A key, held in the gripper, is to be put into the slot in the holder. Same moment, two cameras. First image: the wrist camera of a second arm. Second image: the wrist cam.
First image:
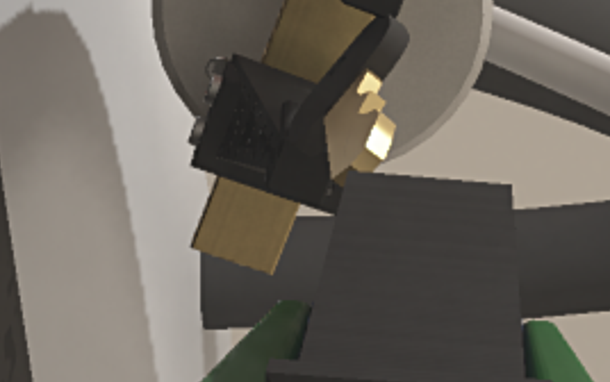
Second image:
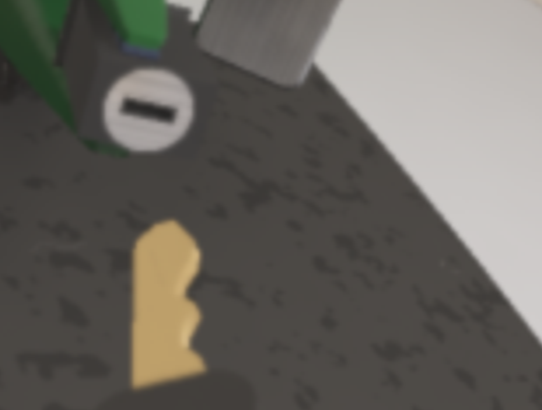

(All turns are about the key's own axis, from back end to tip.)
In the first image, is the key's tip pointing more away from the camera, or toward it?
toward
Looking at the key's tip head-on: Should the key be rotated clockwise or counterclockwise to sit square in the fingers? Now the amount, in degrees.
counterclockwise, 18 degrees
